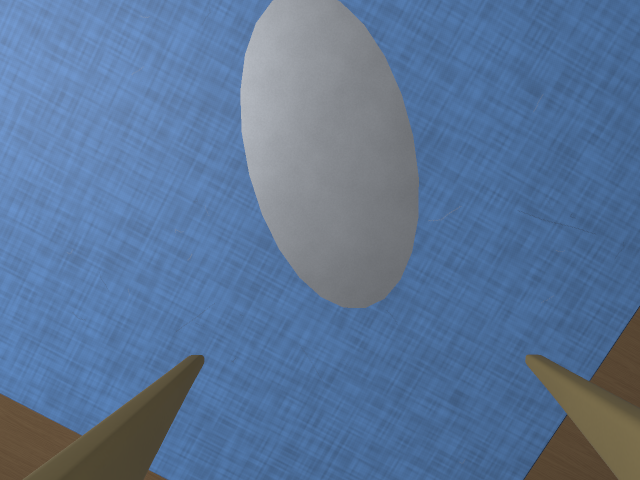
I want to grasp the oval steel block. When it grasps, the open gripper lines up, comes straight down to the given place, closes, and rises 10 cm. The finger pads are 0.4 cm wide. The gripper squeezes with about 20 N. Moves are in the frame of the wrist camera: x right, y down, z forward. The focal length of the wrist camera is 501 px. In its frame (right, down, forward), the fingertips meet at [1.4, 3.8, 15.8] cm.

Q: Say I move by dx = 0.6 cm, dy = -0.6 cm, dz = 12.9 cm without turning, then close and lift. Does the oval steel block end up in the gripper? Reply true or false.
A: false

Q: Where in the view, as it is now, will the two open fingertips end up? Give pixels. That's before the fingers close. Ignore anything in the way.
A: [266, 296] and [442, 295]

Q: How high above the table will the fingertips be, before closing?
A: 1.9 cm

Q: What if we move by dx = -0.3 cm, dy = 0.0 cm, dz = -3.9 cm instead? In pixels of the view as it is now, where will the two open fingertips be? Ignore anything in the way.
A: [155, 398] and [580, 398]

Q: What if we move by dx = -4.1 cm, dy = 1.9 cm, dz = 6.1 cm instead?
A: [143, 368] and [374, 368]

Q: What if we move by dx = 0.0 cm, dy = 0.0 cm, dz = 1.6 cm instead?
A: [215, 348] and [505, 348]

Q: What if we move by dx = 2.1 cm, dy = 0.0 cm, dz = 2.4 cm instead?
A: [276, 344] and [555, 343]

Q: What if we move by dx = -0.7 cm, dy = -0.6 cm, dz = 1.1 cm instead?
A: [190, 334] and [491, 333]

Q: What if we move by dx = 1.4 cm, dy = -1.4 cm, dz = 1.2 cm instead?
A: [253, 309] and [552, 308]

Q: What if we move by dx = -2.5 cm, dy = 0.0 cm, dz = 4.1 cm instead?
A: [166, 335] and [419, 334]

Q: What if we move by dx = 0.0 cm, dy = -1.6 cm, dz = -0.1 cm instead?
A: [203, 309] and [526, 308]
